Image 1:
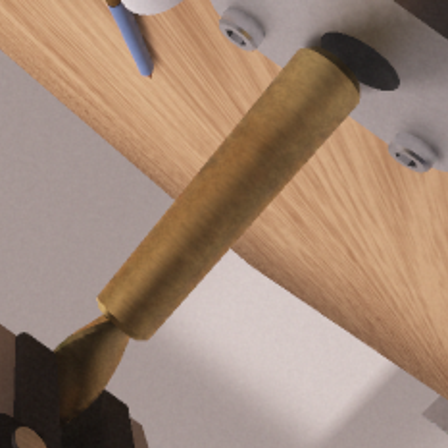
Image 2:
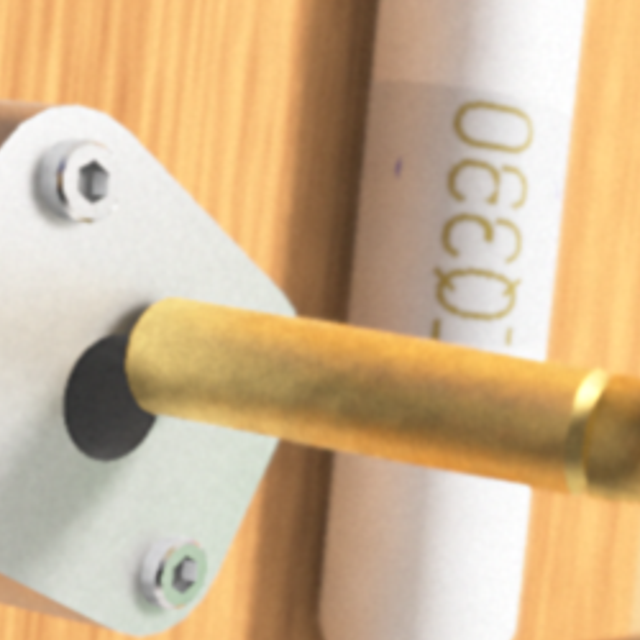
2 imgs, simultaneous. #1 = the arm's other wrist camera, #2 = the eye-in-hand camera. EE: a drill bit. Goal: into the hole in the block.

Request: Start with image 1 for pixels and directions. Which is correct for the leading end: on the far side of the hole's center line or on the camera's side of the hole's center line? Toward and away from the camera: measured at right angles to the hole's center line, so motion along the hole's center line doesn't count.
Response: far side
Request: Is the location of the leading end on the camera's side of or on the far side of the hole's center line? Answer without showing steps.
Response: far side
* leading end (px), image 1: (334, 69)
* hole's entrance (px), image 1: (359, 62)
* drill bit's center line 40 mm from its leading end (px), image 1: (89, 356)
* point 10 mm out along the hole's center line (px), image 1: (287, 157)
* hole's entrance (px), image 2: (114, 397)
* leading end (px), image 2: (158, 353)
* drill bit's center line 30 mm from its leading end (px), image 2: (542, 424)
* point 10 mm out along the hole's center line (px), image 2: (232, 417)
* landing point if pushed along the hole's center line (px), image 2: (154, 353)
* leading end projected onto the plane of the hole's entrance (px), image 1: (336, 66)
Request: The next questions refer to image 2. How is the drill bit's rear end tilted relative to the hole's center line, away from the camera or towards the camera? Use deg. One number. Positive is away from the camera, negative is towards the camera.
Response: 5
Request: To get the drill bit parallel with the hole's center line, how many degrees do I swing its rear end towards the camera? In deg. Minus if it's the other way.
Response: 5
